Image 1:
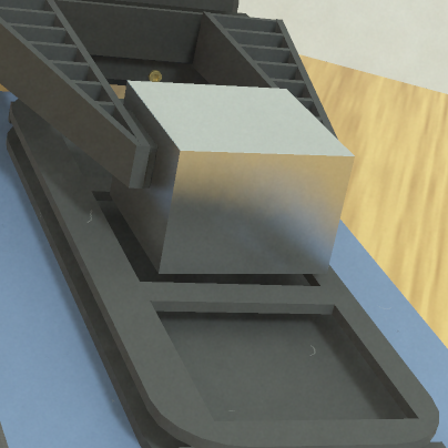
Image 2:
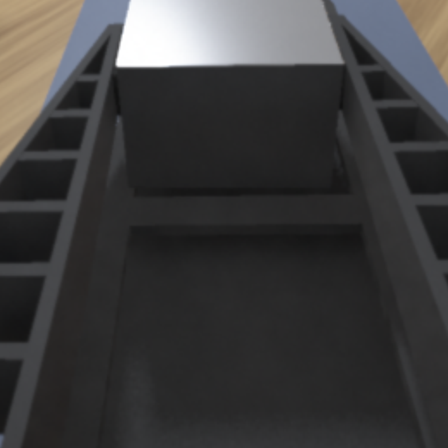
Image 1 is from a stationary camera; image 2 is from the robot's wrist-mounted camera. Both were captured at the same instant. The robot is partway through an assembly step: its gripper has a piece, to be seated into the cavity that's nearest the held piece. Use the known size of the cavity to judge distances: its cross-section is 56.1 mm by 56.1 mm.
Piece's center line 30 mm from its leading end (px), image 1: [232, 141]
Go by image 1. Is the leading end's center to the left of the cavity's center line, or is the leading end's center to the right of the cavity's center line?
Right
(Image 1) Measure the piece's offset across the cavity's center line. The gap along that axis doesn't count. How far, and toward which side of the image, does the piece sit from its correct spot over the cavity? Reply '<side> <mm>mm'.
right 3.4mm
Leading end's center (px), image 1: [214, 233]
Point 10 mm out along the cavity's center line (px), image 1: [209, 207]
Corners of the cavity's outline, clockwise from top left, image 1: [91, 190], [256, 199], [321, 286], [139, 281]
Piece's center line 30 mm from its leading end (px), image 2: [225, 37]
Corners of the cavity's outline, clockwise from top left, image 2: [150, 84], [320, 79], [353, 194], [133, 197]
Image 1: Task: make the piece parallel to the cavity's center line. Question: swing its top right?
Yes
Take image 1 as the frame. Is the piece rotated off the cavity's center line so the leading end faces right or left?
Right
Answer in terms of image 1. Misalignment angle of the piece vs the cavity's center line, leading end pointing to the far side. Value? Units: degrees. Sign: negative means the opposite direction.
-1
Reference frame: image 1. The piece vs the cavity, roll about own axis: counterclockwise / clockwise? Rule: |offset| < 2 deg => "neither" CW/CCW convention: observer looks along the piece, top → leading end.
neither
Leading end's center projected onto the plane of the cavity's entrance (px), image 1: [213, 238]
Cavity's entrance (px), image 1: [202, 237]
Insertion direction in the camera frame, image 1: [-0.20, 0.86, 0.47]
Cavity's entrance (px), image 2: [237, 131]
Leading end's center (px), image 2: [225, 126]
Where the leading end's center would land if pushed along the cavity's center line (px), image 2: [225, 131]
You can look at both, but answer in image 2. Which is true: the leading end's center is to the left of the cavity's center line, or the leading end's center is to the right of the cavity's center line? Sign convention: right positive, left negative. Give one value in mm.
-3.5
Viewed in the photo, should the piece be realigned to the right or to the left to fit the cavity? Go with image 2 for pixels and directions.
Right
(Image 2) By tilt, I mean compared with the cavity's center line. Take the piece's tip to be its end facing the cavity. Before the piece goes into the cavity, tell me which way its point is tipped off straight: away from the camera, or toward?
Away
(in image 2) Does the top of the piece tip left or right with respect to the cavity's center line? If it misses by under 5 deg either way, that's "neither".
neither
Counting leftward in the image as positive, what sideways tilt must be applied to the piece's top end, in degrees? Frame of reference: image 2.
2°
